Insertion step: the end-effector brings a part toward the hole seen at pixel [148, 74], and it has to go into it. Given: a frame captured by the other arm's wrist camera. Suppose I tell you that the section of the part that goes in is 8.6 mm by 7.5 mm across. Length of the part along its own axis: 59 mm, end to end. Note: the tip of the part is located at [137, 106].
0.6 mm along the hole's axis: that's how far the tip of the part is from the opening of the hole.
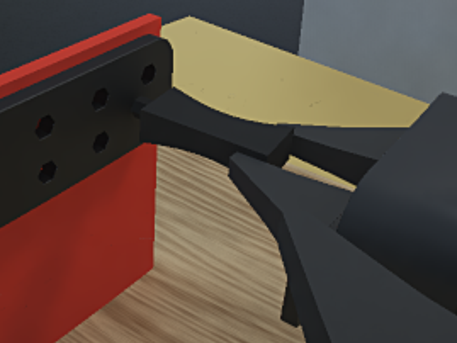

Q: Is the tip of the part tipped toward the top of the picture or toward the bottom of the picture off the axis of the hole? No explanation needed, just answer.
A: Down

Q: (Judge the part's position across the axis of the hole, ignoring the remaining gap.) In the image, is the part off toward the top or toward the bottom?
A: Bottom

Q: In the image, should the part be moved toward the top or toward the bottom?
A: Top

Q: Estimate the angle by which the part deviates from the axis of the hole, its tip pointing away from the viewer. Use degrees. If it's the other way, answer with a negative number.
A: -5

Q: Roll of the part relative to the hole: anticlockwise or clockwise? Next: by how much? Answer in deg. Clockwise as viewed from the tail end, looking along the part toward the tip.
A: Can't tell exactly from this view: somewhere between 11° clockwise and 21° anticlockwise. I'd look again from closer, or from another side.

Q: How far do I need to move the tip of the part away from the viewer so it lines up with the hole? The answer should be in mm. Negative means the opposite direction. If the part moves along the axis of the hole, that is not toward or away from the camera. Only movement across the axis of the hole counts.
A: 0.0
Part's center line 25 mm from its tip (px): [193, 127]
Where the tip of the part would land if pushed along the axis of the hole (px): [135, 105]
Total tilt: 6°
